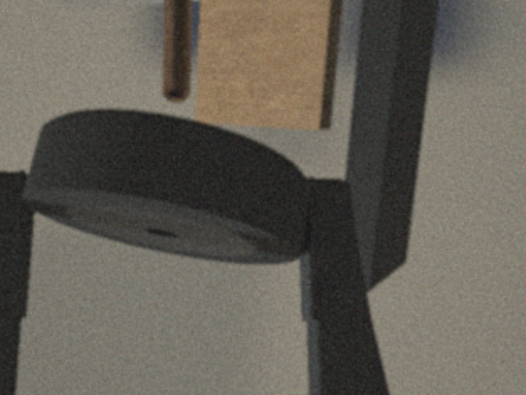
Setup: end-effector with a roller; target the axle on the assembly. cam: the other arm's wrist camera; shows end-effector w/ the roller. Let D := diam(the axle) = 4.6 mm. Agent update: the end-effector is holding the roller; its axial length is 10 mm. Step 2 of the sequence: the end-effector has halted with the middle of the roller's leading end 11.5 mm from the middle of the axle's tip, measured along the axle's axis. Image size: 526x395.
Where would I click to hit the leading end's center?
[175, 165]
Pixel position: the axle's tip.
[176, 100]
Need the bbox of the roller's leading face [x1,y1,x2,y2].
[41, 105, 311, 205]
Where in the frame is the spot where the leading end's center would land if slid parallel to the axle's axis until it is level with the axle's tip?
[176, 88]
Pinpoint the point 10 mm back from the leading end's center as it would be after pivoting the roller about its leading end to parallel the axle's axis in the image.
[174, 233]
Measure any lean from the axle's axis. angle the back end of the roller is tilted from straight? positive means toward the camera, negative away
+5.7°
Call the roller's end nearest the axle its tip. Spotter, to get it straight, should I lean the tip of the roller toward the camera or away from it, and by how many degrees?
Toward the camera, 5.7°
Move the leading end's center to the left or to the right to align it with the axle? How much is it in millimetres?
0.0 mm
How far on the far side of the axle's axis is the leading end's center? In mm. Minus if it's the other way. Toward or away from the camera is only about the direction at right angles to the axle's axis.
-6.0
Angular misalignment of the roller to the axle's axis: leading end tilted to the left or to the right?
right
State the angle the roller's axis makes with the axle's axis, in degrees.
12.1
